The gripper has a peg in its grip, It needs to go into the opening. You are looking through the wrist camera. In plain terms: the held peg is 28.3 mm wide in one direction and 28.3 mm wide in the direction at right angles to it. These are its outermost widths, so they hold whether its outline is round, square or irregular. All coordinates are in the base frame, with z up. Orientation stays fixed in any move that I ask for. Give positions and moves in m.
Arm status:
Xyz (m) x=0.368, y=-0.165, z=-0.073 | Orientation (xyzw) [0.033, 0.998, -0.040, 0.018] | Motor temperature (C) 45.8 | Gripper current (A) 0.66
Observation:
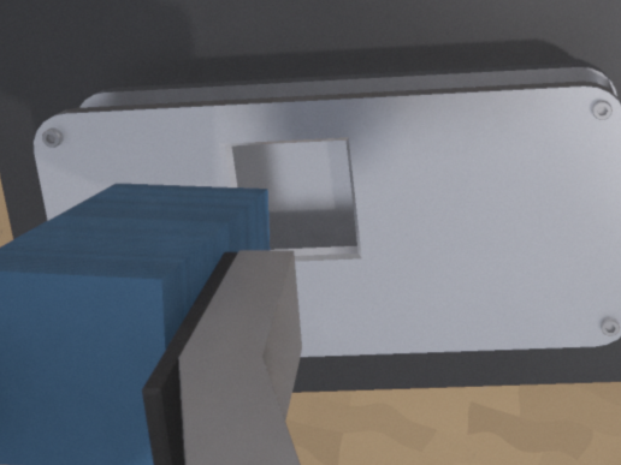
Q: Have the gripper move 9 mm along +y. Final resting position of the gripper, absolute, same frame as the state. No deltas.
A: x=0.368, y=-0.156, z=-0.073

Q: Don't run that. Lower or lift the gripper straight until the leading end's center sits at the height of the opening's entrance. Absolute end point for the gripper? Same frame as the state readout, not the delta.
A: x=0.368, y=-0.165, z=-0.115
